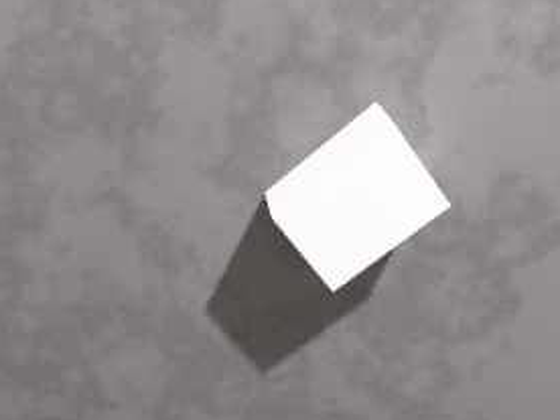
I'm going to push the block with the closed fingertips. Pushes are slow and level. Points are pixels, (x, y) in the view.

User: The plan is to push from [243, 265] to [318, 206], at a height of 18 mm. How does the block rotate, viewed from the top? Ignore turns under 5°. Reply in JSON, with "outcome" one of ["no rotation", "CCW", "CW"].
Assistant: {"outcome": "CW"}
